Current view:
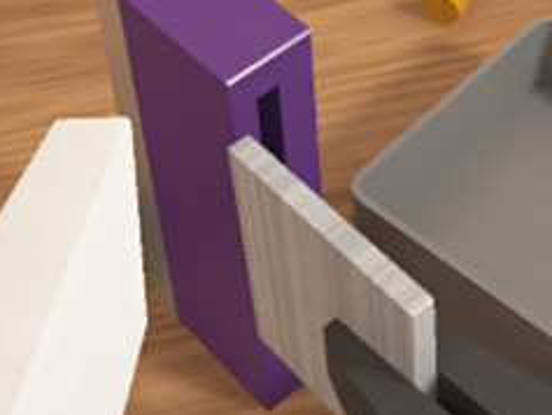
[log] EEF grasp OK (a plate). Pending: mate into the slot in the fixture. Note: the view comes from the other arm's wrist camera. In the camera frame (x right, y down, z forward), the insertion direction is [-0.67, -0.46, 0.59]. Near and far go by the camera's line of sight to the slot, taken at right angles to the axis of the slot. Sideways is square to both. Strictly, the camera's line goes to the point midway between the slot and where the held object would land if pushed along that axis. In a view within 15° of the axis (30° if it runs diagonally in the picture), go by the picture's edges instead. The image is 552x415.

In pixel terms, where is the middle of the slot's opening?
(277, 191)
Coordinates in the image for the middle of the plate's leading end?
(253, 241)
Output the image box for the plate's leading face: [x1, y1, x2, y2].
[227, 134, 276, 336]
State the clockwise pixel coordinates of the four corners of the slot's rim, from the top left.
(256, 99), (278, 84), (296, 270), (276, 285)
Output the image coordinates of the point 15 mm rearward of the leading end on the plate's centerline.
(295, 281)
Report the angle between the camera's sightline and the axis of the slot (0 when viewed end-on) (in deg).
59
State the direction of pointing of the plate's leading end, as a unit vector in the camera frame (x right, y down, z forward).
[-0.64, -0.44, 0.63]
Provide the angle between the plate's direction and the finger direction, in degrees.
0
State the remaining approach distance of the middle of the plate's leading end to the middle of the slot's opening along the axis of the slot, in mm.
4 mm
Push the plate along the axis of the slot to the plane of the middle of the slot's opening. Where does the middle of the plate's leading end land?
(242, 230)
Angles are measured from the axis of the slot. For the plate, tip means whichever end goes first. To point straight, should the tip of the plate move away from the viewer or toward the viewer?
toward
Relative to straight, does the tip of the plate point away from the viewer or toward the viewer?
away
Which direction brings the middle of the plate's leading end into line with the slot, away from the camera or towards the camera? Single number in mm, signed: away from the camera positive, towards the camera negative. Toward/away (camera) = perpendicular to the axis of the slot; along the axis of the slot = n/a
0
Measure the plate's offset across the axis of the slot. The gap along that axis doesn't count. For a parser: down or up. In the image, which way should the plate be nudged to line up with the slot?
up
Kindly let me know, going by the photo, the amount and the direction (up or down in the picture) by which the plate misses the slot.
Down, 12 mm
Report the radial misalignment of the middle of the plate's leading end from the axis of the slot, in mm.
12
